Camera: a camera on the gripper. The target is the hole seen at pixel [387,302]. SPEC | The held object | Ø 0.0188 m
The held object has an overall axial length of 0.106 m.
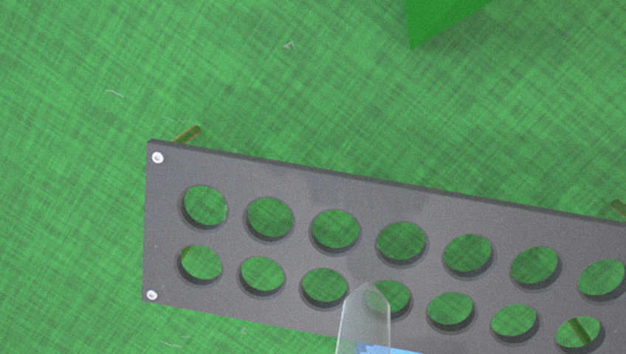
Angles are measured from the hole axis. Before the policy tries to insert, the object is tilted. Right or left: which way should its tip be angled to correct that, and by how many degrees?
Left, 4 degrees
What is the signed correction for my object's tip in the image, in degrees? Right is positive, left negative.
-4°
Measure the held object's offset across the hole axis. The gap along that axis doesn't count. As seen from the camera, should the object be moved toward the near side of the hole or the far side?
far
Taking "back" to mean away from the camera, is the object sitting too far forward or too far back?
too far forward
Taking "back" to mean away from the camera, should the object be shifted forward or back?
back
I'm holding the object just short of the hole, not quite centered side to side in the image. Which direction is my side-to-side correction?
Rightward.
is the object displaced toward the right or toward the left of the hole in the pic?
toward the left
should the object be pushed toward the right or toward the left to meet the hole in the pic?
toward the right
